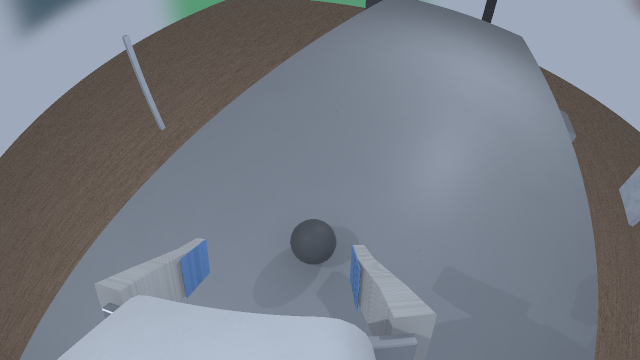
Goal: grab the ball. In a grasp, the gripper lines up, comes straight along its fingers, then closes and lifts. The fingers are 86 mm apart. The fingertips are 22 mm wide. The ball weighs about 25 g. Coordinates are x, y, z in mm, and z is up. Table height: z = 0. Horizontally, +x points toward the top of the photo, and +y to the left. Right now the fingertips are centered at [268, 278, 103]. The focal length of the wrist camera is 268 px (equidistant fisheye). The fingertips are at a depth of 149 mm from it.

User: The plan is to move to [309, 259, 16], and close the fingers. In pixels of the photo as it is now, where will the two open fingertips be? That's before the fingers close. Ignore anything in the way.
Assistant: [267, 253] and [358, 255]

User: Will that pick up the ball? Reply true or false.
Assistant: true
